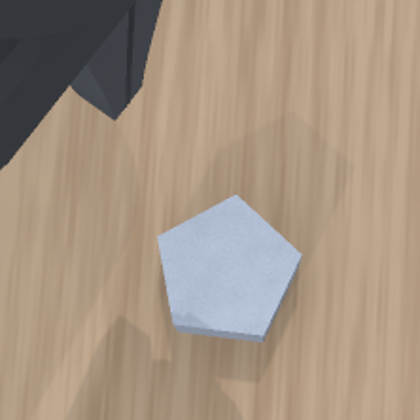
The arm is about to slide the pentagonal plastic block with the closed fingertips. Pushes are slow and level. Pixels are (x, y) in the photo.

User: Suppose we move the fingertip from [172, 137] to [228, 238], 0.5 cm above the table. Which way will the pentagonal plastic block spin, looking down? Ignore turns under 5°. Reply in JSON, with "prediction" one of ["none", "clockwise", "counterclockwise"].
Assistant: {"prediction": "clockwise"}
